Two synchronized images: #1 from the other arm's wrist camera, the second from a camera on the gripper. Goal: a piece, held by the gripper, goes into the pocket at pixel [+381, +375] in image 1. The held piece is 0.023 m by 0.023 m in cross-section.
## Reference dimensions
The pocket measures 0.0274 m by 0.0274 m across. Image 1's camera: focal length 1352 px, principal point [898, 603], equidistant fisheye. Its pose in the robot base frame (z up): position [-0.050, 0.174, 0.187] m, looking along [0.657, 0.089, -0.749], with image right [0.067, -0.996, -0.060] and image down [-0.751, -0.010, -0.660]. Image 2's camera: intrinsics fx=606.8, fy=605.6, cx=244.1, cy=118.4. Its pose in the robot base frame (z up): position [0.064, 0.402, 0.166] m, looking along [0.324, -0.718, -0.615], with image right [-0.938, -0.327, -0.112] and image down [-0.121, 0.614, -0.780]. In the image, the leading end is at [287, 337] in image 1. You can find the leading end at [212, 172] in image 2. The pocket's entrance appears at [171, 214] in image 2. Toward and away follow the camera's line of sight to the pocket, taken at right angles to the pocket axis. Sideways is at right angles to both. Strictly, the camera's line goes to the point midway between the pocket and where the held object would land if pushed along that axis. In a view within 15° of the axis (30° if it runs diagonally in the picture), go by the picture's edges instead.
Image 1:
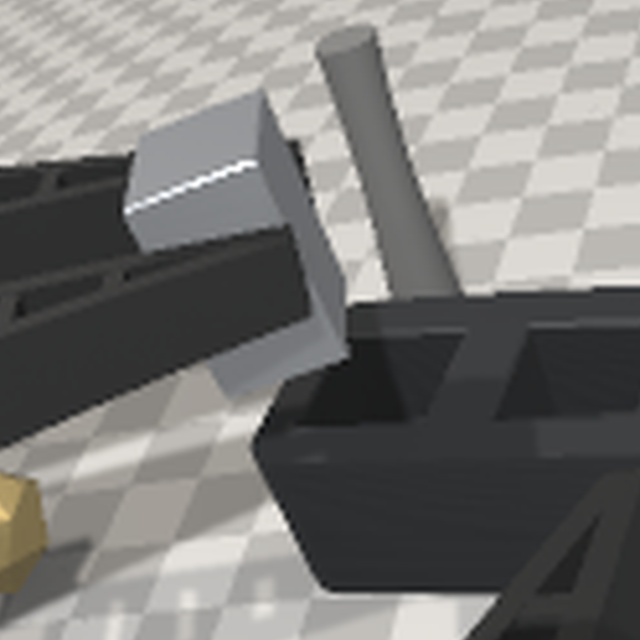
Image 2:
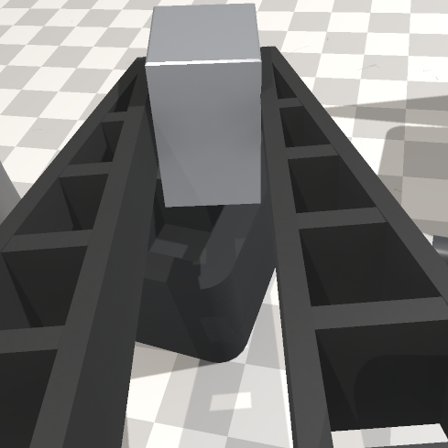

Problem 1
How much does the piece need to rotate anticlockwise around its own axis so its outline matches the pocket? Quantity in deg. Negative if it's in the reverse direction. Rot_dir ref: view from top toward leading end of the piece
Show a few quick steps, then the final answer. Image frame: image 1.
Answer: Across its leading end, its midline runs from [232, 357] to [344, 318]
Matched to the pocket, that would run from [236, 341] to [341, 334]
So it's rolled about 22° anticlockwise
=> -22
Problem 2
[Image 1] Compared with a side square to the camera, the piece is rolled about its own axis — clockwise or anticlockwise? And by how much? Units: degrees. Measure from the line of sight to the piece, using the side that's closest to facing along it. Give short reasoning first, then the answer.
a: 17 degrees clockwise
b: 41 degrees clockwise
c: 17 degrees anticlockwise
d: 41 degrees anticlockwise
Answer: Across its leading end, its midline runs from [232, 357] to [344, 318]
Square to the camera, that would run from [233, 369] to [341, 307]
So it's rolled about 17° clockwise
=> a
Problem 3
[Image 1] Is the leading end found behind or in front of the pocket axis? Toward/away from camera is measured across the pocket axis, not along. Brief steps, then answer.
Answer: Image 1: leading end at [287, 337], pocket at [381, 375]
Image 2: leading end at [212, 172], pocket at [171, 214]
Let g be the gap along the axis, d the offset away from image 1's camera, and s the offset to the right in image 1
s ≈ -13.7 mm
In image 1 it looks 12.9 mm out along the axis: 0.83 g + 0.55 d + 0.02 s = 12.9
In image 2 it looks 12.9 mm across the axis (right is positive): -1.0 d + 0.02 s = 12.9
Solving: g = 24.6 mm, d = -13.2 mm
=> In front
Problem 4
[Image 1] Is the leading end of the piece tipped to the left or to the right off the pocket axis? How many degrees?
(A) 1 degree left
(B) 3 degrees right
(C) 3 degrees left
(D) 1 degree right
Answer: B
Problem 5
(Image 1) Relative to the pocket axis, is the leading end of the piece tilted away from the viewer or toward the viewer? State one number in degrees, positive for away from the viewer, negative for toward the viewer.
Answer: 5
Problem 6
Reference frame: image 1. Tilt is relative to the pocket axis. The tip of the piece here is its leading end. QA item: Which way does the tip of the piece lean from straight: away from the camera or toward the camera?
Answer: The tip leans 5° away from the camera.
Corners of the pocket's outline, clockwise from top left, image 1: [345, 336], [465, 328], [422, 420], [296, 425]
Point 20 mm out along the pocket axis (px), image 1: [350, 293]
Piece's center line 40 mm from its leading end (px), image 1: [199, 158]
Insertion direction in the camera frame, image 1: [0.06, 0.66, 0.75]
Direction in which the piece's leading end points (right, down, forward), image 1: [0.07, 0.58, 0.81]
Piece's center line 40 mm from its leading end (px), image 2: [204, 40]
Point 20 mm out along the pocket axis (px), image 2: [158, 165]
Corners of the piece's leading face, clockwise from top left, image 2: [171, 145], [253, 142], [258, 203], [167, 206]
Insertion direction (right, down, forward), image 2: [0.11, 0.78, 0.62]
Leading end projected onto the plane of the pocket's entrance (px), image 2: [225, 235]
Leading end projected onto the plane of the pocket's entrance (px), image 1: [331, 440]
